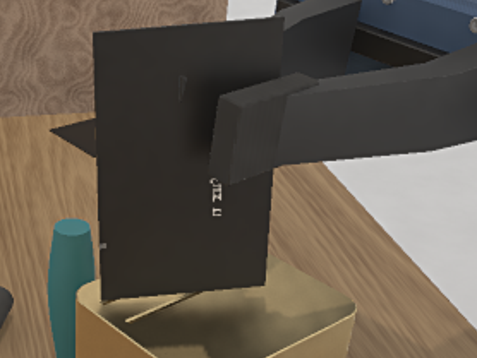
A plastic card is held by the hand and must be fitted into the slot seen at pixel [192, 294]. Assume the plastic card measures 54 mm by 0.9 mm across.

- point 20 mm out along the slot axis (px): x=197, y=241

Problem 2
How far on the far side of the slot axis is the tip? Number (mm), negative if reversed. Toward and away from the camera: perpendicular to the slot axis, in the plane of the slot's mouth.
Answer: -3.9
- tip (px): x=183, y=293
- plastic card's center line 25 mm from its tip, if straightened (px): x=189, y=225
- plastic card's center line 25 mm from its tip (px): x=184, y=223

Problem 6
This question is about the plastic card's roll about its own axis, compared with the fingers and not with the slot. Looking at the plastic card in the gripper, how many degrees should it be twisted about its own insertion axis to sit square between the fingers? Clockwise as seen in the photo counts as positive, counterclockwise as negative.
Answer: -30.4°

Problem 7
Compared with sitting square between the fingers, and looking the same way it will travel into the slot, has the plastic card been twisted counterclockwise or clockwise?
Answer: clockwise

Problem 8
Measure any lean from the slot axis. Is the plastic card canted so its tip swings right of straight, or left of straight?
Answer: Right

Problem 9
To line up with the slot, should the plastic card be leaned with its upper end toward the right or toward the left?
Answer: Its upper end should be leaned toward the right.
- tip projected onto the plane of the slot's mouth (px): x=182, y=299

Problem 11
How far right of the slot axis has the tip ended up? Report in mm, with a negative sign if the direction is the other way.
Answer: -3.0

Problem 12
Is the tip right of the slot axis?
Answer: no

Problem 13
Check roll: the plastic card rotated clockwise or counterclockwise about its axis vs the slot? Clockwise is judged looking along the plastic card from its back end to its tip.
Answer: clockwise

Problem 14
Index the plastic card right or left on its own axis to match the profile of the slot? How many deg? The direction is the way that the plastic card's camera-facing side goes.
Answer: 30.4 degrees right
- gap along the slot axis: 2.5 mm

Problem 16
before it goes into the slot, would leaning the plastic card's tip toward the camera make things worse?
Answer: yes
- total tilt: 5.0 degrees
